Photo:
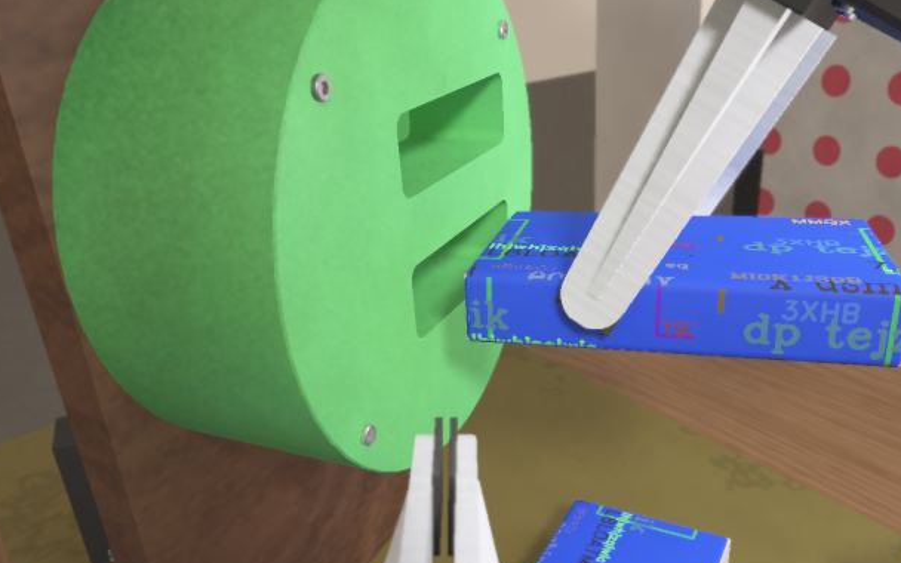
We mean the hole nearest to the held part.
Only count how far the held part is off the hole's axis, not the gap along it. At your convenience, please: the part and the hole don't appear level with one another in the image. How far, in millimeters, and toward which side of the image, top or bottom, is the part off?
Toward the bottom, 1 mm
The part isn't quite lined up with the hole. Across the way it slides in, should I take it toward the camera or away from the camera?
away
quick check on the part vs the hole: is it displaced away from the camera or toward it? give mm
toward the camera, 6 mm
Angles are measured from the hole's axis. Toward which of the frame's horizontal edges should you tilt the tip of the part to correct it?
Toward the top edge
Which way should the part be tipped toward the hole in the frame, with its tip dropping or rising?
rising
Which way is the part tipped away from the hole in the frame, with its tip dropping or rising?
dropping
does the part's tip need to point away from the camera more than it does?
yes
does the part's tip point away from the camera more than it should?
no
